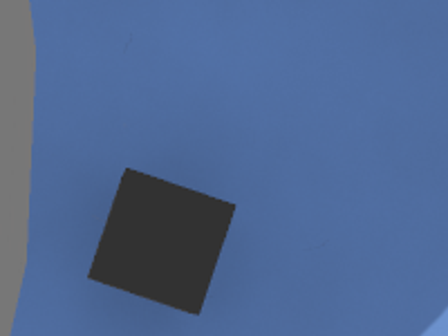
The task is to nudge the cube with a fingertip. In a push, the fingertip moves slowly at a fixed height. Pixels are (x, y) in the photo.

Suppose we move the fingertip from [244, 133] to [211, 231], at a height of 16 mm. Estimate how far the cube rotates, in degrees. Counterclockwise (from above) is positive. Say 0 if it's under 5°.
-38

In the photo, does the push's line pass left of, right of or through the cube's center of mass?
Right of it

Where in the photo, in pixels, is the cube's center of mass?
[158, 242]

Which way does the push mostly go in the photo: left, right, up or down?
down
